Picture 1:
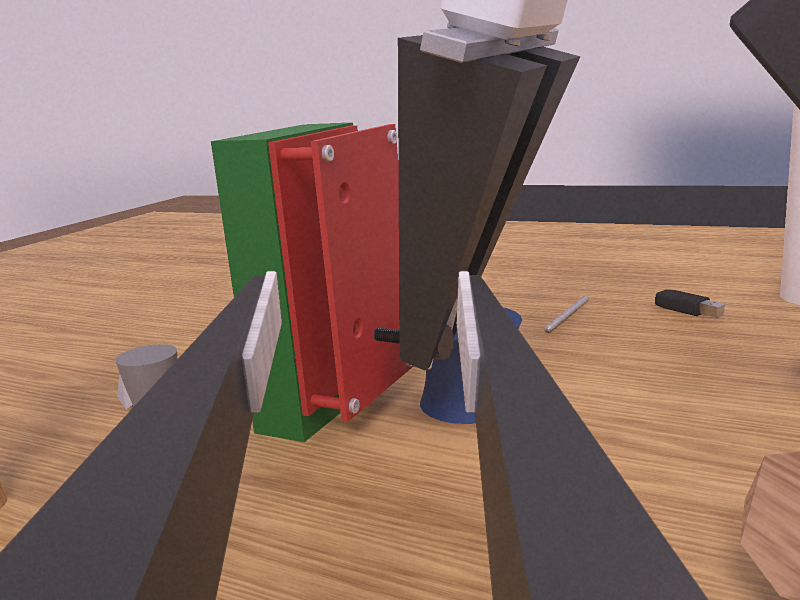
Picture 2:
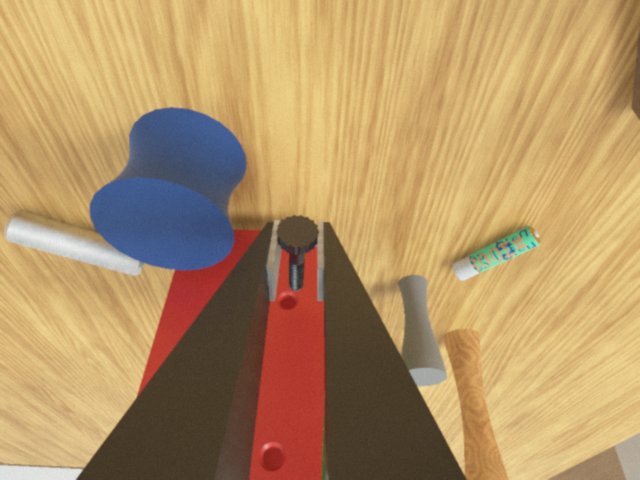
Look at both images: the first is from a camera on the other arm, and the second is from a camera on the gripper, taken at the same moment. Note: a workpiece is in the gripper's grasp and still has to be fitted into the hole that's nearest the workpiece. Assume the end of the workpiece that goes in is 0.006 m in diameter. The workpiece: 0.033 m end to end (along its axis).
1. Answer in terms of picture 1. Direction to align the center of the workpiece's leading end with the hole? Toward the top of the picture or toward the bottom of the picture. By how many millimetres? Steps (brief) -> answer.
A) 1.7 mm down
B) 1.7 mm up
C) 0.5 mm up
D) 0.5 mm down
Tip at [376, 333], hole at [358, 328]
Gap along the axis ≈ 11.4 mm
Pushed straight in, it lands at [353, 331]
Its miss has a component of 3.9 px toward the bottom of the picture
Scale that way ≈ 2.29 px/mm
Offset = 3.9 / 2.29 = 1.7 mm
Final answer: B
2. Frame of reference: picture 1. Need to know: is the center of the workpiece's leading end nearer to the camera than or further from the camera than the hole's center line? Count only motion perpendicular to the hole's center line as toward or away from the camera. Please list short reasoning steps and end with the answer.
Picture 1: tip at [376, 333], hole at [358, 328]
Picture 2: tip at [296, 285], hole at [287, 300]
Let g be the gap along the axis, d the offset away from picture 1's camera, and s the offset downward in picture 1
s ≈ 1.7 mm
In picture 1 it looks 8.2 mm out along the axis: 0.87 g + 0.5 d = 8.2
In picture 2 it looks 3.9 mm across the axis (right is positive): -0.85 d + 0.53 s = 3.9
Solving: g = 11.5 mm, d = -3.5 mm
Final answer: nearer
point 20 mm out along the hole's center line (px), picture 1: [398, 332]
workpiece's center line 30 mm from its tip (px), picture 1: [439, 341]
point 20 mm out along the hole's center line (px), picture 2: [284, 272]
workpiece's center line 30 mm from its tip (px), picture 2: [297, 236]
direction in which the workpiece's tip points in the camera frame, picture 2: [-0.06, 0.63, 0.77]
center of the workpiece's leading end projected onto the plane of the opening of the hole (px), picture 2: [297, 300]
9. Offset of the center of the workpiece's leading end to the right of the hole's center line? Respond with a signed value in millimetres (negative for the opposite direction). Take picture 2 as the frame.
+3.9
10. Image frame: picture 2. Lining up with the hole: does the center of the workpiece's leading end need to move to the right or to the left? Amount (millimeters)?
left, 3.9 mm
